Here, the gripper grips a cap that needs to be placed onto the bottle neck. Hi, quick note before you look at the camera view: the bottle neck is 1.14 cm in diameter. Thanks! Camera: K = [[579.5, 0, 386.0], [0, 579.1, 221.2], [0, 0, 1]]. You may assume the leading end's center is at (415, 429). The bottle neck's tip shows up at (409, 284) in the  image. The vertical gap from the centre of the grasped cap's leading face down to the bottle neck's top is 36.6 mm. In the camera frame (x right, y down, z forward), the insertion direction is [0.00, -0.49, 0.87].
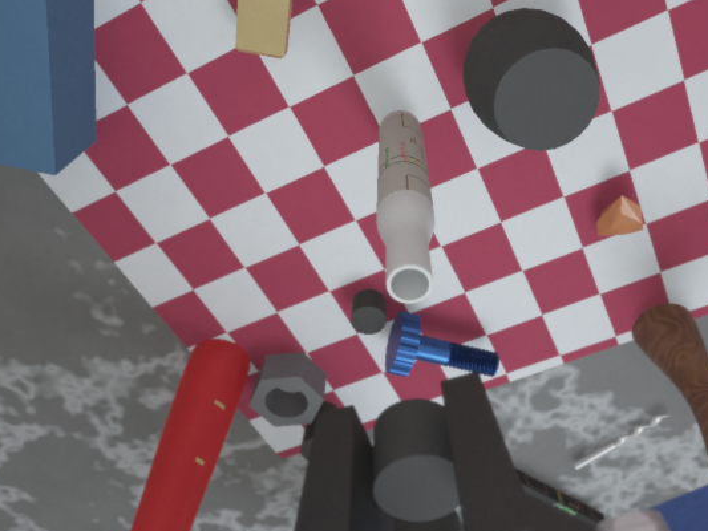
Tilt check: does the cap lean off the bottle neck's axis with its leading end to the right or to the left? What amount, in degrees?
Left, 2°
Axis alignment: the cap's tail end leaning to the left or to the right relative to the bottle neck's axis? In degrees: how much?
Right, 2°
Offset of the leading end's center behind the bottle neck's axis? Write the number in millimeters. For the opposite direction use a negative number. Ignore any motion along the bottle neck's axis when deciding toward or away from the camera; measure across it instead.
+8
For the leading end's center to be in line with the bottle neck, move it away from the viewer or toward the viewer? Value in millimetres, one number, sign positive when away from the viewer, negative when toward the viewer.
-8
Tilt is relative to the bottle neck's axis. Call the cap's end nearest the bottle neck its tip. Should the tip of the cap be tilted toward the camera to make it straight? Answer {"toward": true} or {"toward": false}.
{"toward": true}
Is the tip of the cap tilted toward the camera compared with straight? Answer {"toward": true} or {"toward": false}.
{"toward": false}
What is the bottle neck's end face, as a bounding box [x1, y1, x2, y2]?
[386, 265, 433, 303]
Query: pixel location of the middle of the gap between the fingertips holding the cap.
(414, 437)
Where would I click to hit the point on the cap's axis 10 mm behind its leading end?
(419, 472)
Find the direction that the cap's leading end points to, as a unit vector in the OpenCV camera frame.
[-0.02, -0.43, 0.90]
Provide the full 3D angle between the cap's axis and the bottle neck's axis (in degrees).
4°
